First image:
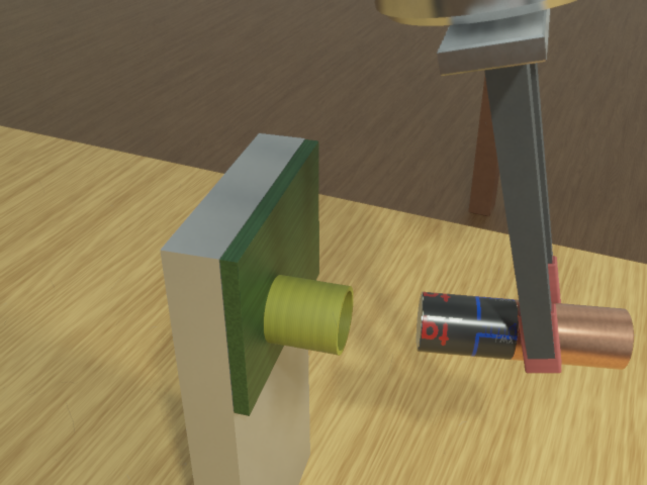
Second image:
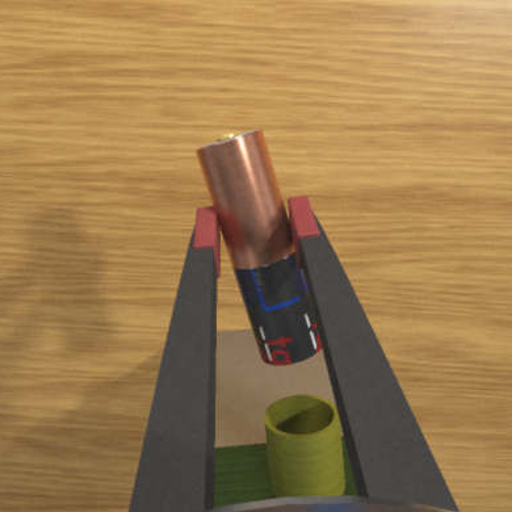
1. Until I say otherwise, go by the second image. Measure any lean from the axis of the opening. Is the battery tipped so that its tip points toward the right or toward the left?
Its tip points toward the right.
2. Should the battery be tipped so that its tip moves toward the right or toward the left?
Its tip should move toward the left.
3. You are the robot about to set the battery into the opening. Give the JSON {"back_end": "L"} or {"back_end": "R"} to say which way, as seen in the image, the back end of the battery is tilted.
{"back_end": "L"}
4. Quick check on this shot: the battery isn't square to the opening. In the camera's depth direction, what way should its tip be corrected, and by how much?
Away from the camera, 2°
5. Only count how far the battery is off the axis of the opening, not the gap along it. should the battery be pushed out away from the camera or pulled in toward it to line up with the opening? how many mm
pushed out away from the camera, 4.7 mm
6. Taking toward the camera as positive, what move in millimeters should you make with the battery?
-4.7 mm
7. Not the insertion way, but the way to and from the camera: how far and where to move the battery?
4.7 mm farther from the camera
